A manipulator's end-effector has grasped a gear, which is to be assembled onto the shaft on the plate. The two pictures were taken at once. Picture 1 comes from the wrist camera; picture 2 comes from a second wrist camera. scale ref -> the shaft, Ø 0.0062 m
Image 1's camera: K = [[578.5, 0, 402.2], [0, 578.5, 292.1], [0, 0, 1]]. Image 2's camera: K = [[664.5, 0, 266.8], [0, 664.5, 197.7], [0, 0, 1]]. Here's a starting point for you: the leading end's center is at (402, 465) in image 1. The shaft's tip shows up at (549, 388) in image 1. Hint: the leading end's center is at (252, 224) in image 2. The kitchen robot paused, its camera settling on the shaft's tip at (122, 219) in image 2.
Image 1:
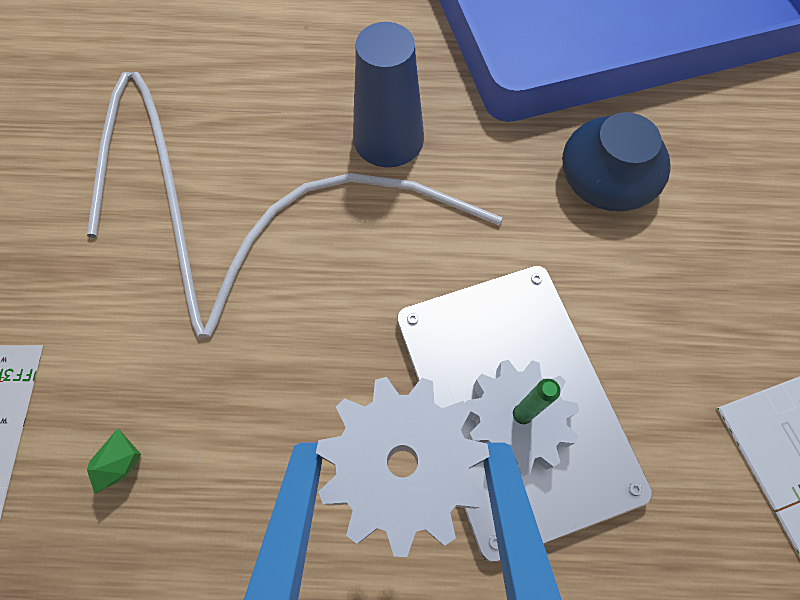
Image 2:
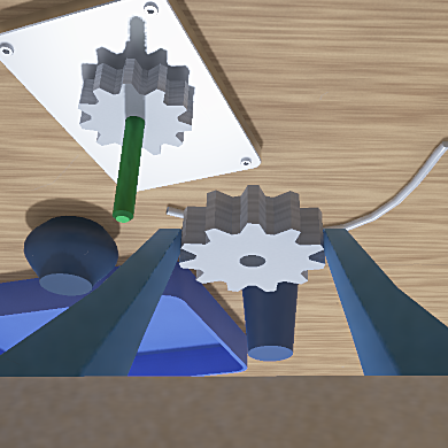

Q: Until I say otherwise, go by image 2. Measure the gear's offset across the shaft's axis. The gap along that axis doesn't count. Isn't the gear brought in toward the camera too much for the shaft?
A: Yes
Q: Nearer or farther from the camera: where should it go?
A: farther
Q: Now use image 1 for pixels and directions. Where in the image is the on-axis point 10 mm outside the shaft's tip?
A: (559, 379)
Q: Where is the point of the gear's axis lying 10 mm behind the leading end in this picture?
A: (402, 461)
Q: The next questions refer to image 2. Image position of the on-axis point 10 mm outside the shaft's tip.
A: (118, 249)
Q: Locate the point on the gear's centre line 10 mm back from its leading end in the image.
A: (252, 259)
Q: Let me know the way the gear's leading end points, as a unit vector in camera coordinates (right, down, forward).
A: [0.00, -0.84, 0.54]
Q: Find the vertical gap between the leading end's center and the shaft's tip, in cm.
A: 1.4
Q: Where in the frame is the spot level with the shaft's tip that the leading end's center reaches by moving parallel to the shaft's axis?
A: (253, 179)
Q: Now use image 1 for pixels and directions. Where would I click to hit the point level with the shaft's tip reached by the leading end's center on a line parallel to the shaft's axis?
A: (402, 471)
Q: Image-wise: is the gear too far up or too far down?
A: Too far down
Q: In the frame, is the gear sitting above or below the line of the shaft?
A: Below
